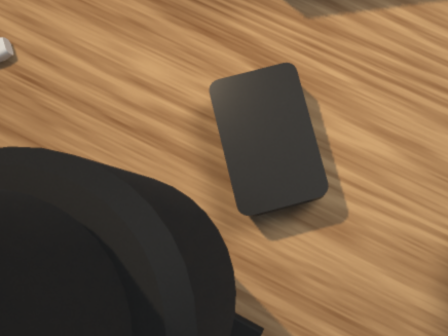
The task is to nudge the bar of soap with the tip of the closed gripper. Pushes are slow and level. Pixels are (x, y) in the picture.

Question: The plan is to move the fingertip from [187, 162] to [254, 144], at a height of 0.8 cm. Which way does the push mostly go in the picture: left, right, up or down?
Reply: right

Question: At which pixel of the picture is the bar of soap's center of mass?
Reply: [269, 141]

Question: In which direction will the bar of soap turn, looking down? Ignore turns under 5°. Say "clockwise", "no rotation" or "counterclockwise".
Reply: no rotation
